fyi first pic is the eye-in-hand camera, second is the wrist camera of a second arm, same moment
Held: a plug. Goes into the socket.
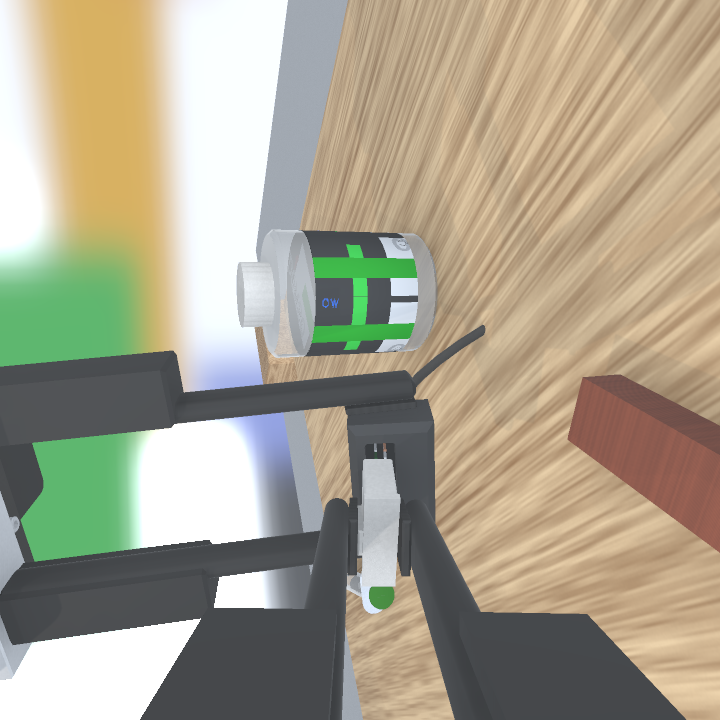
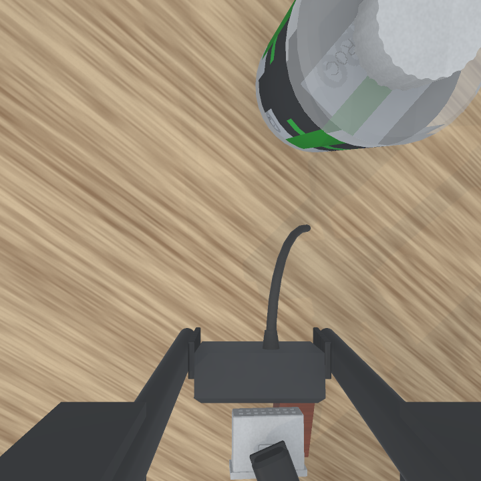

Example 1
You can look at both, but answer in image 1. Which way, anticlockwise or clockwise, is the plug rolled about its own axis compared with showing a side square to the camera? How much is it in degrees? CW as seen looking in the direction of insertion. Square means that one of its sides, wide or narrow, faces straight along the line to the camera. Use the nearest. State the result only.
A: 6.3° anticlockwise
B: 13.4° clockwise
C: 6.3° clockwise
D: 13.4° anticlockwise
C

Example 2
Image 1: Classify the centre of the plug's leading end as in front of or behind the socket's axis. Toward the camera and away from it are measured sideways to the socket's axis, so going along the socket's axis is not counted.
behind

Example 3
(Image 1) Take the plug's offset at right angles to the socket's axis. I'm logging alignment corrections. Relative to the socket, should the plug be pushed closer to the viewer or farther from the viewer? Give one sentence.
It should be pushed closer to the viewer.

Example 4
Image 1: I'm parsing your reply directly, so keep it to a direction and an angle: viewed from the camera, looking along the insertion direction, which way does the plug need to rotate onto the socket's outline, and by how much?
counterclockwise 4.8°

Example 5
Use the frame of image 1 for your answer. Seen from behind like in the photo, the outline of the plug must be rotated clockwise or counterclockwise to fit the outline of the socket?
counterclockwise

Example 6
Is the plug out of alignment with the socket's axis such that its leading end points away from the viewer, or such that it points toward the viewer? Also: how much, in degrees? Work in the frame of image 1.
0.3° toward

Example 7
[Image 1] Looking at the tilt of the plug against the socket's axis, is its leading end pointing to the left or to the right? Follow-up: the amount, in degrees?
1.3° left

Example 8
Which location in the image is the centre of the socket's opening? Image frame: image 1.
(382, 482)

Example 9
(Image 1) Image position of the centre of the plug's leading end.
(376, 496)

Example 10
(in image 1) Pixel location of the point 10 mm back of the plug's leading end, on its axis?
(378, 520)

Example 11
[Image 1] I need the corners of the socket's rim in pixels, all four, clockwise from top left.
(364, 444), (395, 442), (398, 518), (369, 519)

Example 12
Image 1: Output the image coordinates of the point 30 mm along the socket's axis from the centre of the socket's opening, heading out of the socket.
(387, 560)

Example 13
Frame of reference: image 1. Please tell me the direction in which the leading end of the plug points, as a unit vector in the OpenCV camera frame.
[-0.02, -0.35, 0.94]

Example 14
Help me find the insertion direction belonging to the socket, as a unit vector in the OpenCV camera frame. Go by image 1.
[0.00, -0.34, 0.94]

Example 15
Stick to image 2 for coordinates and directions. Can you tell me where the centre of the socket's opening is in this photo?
(271, 396)

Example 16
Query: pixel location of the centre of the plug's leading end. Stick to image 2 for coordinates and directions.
(267, 411)

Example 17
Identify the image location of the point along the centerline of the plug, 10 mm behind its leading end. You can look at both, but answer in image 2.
(267, 443)

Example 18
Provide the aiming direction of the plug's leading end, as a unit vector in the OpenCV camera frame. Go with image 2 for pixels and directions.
[0.01, -1.00, 0.10]

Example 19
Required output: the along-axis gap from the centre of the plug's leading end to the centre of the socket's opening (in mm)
4

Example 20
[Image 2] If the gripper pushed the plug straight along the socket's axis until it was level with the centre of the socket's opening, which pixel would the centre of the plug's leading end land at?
(267, 398)

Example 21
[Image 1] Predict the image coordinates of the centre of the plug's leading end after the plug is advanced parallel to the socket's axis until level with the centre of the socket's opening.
(375, 487)

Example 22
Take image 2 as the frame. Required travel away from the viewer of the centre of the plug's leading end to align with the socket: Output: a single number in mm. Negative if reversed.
2

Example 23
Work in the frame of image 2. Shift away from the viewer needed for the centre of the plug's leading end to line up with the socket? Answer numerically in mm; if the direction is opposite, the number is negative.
2

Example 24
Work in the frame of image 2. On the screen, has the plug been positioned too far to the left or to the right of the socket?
It has been positioned too far to the left.

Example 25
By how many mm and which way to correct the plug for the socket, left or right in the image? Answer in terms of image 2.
1 mm right
